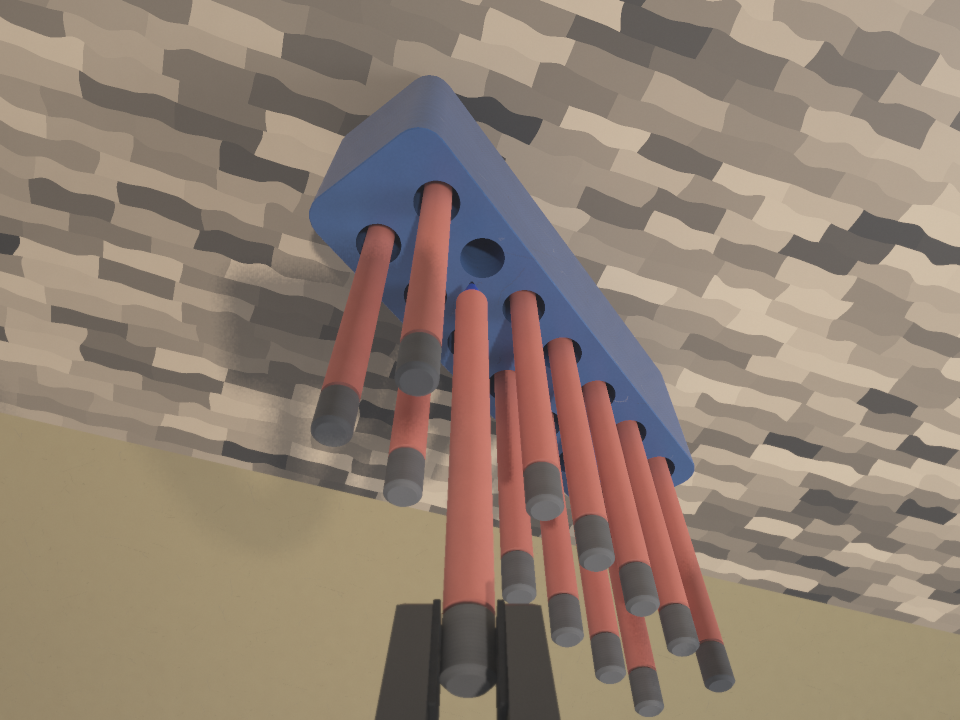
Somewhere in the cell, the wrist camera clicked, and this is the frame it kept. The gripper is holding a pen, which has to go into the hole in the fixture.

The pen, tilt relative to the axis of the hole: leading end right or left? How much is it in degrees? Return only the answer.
0°

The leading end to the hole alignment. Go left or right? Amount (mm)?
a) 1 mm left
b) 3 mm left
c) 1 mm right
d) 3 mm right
d

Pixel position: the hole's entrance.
(482, 258)

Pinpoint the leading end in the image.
(471, 282)

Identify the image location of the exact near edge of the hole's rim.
(482, 238)

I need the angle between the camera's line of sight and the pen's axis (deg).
30°

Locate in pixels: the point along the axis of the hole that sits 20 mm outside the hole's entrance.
(483, 293)

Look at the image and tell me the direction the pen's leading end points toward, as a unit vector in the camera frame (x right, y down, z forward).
[-0.01, -0.57, 0.82]

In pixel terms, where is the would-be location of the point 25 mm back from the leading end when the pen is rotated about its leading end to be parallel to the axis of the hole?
(471, 333)

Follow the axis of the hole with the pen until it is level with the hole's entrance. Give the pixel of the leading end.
(472, 258)
